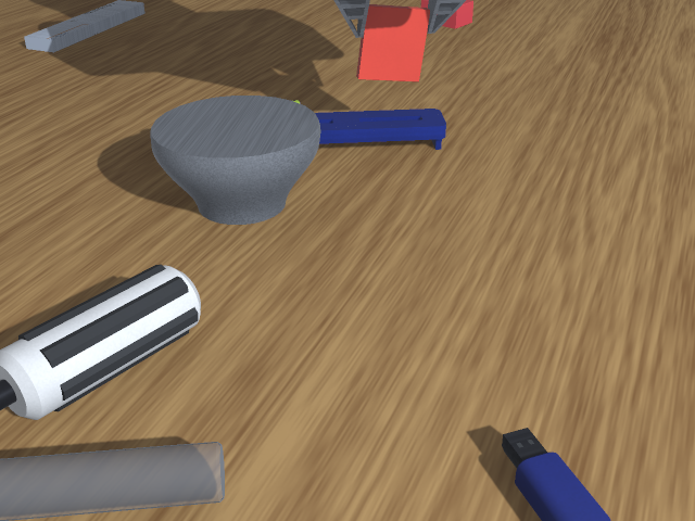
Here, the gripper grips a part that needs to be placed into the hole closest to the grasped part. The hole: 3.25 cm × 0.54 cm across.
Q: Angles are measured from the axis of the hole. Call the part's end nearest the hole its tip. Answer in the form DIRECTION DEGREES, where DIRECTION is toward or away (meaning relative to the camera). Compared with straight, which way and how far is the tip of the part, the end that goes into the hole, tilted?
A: toward 3
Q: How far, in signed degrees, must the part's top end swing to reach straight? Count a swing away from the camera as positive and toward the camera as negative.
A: -3°
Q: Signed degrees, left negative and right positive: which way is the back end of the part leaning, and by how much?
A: +7°
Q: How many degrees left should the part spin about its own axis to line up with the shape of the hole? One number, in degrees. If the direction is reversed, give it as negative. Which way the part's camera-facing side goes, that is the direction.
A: 9
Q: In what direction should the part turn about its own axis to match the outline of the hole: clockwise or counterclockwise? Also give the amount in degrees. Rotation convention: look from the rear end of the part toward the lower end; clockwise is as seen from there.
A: 9 deg clockwise
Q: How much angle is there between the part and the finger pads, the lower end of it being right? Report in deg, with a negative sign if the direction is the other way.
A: -6
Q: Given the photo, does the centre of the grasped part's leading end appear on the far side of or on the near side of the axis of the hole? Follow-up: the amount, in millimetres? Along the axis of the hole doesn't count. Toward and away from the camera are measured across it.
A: 3.5 mm to the near side
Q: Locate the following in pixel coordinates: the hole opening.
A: (390, 118)
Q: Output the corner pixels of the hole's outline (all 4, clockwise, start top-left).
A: (358, 118), (421, 115), (422, 119), (359, 121)
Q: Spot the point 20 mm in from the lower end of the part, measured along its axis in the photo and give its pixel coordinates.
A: (393, 39)
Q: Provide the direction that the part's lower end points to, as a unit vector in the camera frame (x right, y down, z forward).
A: [-0.11, 0.87, 0.48]
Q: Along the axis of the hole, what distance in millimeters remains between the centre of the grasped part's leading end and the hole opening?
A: 22.2 mm
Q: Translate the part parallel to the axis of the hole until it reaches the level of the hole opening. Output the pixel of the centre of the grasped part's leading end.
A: (387, 121)
